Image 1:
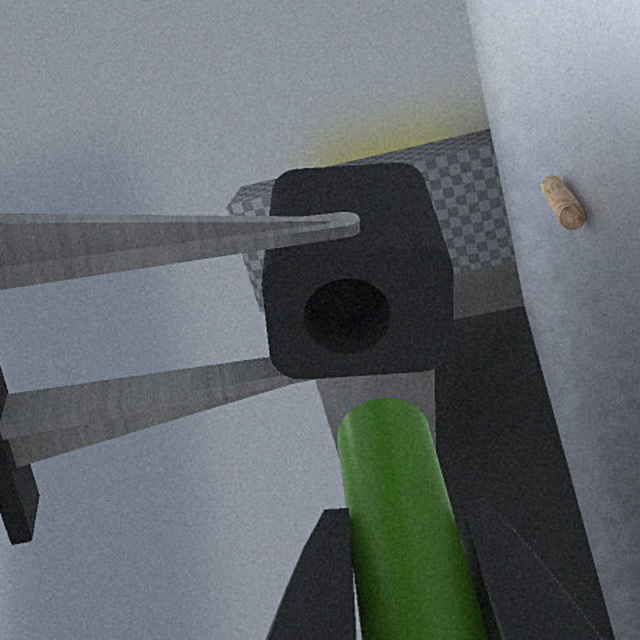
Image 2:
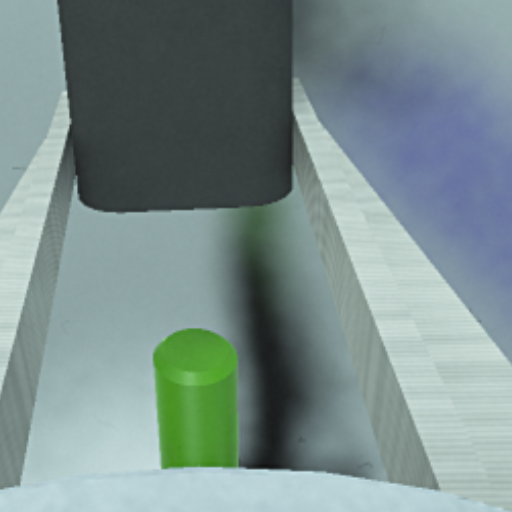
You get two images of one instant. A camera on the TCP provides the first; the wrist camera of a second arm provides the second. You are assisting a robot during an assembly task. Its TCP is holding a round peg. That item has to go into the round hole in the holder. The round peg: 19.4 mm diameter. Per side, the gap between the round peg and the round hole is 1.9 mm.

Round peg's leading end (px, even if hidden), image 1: [381, 428]
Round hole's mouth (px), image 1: [347, 317]
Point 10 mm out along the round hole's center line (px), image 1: [348, 337]
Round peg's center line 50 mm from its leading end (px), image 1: [422, 628]
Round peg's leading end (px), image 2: [194, 349]
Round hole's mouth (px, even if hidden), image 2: [181, 164]
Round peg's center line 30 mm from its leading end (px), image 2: [198, 448]
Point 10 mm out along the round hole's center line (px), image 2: [184, 210]
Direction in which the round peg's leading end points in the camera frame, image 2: [-0.08, -0.93, -0.37]
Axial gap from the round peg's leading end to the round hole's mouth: 47.9 mm
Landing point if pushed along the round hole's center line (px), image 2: [184, 154]
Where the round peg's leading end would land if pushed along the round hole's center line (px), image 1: [368, 313]

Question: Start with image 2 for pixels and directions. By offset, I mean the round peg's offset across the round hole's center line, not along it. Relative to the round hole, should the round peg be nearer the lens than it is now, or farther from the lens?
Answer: Nearer

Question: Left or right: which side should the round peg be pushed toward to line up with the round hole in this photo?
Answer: left

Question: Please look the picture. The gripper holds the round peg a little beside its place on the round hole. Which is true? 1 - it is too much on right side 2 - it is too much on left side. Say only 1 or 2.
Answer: 1

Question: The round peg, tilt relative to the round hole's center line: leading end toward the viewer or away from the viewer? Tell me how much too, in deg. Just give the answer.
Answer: Toward, 3°

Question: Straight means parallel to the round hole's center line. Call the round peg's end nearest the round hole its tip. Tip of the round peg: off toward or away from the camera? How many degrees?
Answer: Toward, 3°

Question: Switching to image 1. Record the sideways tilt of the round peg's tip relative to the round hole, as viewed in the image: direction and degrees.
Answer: Left, 3°
